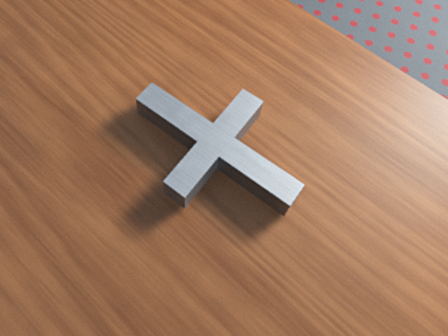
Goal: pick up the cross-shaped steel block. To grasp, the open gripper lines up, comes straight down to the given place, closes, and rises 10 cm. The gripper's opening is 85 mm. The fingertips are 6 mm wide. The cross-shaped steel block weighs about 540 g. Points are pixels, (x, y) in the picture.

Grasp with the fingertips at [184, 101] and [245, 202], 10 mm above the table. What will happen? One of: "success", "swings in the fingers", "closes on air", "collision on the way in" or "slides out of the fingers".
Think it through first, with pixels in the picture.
Way in: clear.
The fingers overlap it by 10 mm from their tips.
They meet a corner or a slope.
That's too steep for friction to hold.
Answer: slides out of the fingers
